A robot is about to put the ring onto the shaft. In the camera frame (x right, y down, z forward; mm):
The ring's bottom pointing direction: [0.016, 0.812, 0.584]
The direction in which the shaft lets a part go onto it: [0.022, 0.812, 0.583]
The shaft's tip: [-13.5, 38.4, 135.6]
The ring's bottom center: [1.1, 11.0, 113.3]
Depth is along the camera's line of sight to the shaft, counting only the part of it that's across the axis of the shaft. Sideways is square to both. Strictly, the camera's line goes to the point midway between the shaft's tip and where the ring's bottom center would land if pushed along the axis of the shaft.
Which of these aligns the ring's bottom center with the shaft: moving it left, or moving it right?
left
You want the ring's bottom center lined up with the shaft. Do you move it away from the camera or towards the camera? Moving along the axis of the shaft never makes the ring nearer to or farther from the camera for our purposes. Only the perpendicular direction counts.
away
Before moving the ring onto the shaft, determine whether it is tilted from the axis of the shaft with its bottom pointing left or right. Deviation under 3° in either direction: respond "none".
none
